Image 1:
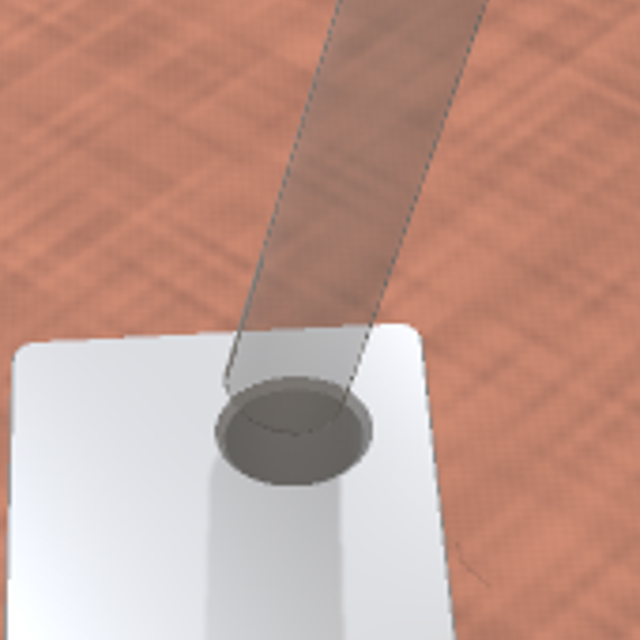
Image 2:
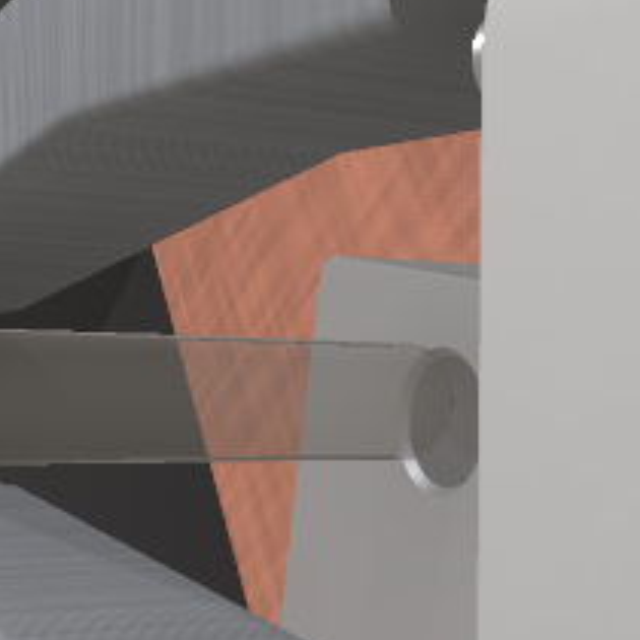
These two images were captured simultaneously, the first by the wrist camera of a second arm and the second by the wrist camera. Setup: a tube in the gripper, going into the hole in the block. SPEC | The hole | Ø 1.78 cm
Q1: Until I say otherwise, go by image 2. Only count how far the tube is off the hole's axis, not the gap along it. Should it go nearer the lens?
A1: Yes

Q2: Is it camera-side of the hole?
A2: No.

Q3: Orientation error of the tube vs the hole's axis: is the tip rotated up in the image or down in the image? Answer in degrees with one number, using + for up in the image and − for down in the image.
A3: 1

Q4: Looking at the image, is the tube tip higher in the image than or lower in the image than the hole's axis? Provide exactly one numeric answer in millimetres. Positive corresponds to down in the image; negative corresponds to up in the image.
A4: -2.6

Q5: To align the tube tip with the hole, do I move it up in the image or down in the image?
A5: down

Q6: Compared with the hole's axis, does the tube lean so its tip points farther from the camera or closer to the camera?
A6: farther
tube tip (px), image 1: x=282, y=395
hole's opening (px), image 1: x=294, y=430
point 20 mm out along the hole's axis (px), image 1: x=293, y=308
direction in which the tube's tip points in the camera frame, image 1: [-0.20, 0.60, 0.77]
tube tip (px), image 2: x=410, y=401
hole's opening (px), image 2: x=438, y=421
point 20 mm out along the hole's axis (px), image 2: x=302, y=417
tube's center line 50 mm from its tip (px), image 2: x=106, y=397
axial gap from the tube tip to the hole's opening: 3.8 mm
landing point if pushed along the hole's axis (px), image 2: x=435, y=402
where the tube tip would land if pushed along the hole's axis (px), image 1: x=282, y=417

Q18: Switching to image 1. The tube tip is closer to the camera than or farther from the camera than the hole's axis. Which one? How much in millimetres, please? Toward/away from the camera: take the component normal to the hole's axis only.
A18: farther, 2.4 mm

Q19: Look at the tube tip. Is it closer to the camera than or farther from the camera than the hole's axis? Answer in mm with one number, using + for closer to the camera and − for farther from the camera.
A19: -2.4
